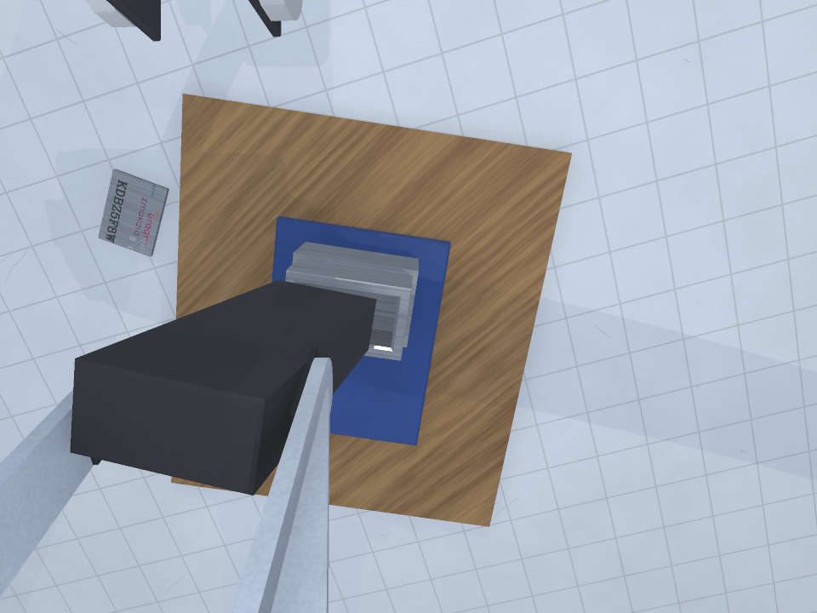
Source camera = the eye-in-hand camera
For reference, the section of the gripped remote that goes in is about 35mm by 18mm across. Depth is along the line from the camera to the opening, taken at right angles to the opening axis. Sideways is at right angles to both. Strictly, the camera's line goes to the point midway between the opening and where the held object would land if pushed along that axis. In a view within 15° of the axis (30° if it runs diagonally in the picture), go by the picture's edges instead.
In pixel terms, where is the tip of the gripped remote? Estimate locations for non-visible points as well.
[324, 314]
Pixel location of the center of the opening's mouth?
[344, 316]
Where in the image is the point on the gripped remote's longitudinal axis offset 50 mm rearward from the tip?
[270, 351]
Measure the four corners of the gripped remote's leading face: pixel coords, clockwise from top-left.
[281, 282], [374, 300], [367, 346], [275, 327]
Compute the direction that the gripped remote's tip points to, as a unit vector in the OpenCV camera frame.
[0.13, -0.18, 0.97]
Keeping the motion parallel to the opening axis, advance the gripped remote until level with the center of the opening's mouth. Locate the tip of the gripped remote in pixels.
[326, 309]
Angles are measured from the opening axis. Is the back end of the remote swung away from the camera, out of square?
No
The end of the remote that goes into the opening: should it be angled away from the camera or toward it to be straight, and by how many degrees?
Toward the camera, 2°
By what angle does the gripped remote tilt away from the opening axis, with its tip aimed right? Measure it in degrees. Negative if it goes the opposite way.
+8
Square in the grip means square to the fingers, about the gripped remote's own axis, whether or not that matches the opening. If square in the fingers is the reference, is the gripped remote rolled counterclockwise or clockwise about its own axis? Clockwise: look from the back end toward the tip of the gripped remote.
Clockwise
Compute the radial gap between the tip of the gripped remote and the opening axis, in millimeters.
6.9 mm
